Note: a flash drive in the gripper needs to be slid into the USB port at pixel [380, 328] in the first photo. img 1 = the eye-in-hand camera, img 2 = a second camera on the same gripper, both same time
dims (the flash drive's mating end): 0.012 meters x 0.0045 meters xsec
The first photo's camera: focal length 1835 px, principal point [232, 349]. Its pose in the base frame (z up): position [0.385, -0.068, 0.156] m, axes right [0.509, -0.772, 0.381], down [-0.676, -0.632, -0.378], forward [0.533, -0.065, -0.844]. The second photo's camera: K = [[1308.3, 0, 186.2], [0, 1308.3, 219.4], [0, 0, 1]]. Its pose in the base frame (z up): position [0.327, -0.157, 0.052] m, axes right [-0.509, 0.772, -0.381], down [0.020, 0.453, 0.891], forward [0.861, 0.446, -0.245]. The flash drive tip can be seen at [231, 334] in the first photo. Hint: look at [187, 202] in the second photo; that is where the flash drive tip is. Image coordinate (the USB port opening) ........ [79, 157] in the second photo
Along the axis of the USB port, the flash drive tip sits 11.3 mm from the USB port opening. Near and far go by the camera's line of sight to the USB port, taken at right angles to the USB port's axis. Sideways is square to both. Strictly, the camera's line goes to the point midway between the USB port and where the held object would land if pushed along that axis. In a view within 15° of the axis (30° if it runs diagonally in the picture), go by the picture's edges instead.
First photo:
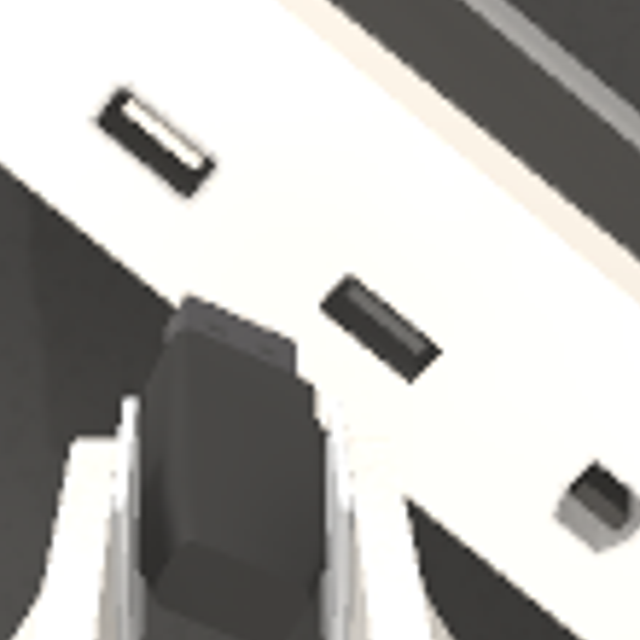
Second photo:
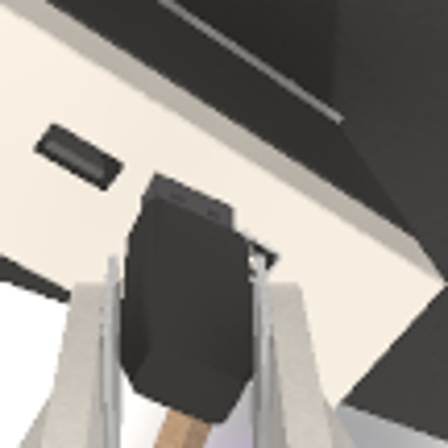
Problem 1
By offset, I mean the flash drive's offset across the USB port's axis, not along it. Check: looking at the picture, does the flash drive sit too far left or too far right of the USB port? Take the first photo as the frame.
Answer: Too far left

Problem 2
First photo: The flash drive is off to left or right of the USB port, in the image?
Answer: Left

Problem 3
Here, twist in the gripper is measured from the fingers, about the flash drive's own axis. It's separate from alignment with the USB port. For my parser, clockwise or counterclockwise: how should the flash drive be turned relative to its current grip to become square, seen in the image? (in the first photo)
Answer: counterclockwise

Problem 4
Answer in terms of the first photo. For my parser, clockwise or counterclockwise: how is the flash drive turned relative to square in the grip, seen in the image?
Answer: clockwise

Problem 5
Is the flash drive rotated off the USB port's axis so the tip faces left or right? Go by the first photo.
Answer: Left

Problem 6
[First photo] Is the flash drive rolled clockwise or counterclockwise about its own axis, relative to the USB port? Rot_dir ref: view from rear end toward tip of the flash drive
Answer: Counterclockwise

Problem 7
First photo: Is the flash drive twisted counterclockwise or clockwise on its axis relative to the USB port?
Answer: Counterclockwise
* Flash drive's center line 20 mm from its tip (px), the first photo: [231, 429]
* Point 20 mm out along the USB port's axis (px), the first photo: [352, 401]
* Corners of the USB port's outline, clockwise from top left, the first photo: [348, 270], [444, 350], [411, 386], [316, 307]
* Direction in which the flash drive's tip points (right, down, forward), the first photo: [0.00, -0.43, 0.90]
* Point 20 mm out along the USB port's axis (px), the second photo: [100, 227]
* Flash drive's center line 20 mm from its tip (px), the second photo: [187, 269]
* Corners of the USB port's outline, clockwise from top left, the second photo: [53, 121], [126, 164], [105, 192], [31, 150]
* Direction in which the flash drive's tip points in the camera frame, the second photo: [0.00, -0.43, 0.90]
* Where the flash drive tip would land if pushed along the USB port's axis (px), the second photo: [171, 164]
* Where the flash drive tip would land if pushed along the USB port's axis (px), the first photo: [253, 297]

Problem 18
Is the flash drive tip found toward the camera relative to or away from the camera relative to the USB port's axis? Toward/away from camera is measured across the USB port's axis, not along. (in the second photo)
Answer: Away

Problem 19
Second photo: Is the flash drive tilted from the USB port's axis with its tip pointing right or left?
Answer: Right

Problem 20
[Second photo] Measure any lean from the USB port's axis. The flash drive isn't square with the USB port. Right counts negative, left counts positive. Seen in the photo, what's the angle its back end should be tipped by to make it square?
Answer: -10°

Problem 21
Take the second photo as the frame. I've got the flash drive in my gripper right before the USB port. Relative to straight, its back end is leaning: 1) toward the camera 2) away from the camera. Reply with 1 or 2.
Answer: 1

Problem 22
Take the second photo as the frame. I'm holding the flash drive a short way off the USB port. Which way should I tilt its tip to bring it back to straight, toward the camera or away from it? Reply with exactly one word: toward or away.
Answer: toward
